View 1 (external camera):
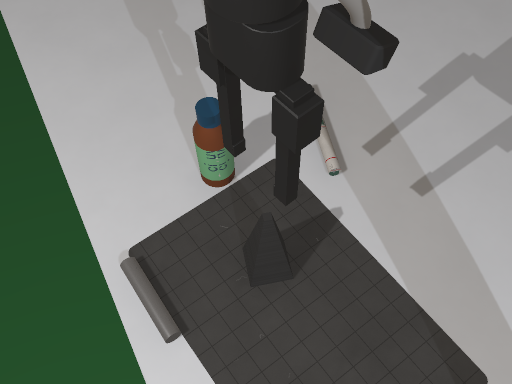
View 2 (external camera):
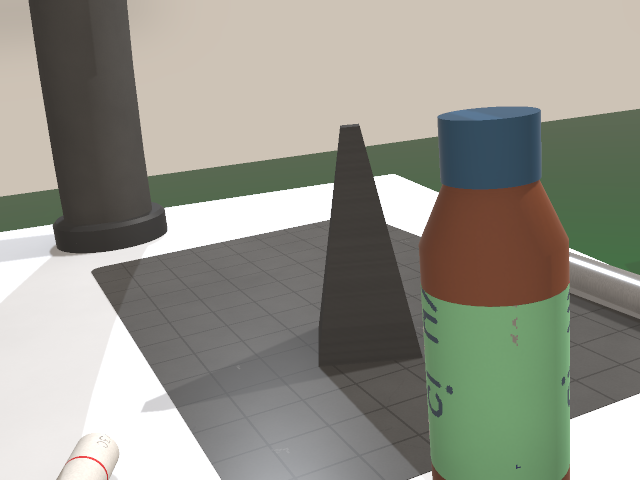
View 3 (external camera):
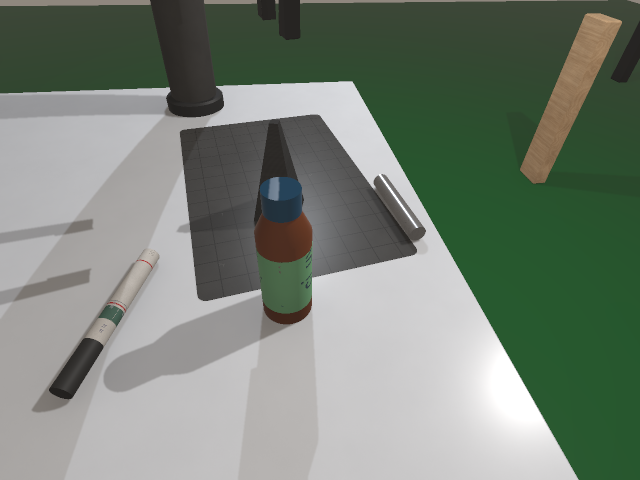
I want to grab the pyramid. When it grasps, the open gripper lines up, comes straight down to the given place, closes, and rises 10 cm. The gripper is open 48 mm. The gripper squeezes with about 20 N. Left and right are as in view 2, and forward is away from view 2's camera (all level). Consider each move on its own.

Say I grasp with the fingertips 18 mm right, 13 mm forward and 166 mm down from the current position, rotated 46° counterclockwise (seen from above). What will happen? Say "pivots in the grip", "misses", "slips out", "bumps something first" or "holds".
bumps something first

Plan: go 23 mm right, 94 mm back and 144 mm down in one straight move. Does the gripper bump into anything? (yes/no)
yes

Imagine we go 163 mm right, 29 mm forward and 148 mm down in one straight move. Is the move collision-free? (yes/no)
yes

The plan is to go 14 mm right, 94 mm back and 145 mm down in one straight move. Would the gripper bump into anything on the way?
Yes

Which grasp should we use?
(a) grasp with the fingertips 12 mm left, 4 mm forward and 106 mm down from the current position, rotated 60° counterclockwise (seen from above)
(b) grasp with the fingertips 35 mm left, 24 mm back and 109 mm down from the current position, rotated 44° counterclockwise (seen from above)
(a)
